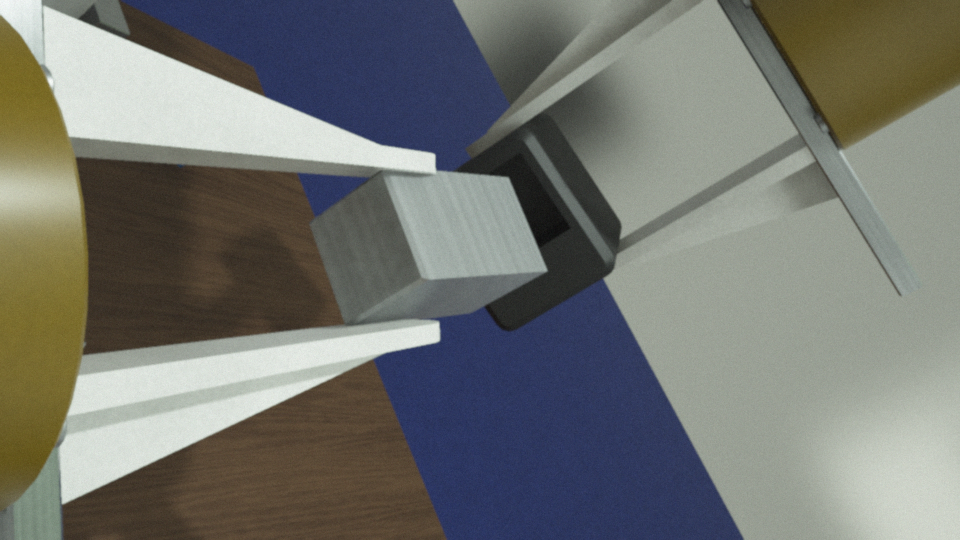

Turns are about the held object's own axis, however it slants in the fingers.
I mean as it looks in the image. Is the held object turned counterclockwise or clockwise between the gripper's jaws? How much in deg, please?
Counterclockwise, 25 degrees
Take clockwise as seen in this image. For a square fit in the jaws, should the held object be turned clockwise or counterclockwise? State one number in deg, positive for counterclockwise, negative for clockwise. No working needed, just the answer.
-25
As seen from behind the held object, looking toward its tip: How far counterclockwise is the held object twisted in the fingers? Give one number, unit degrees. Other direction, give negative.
25
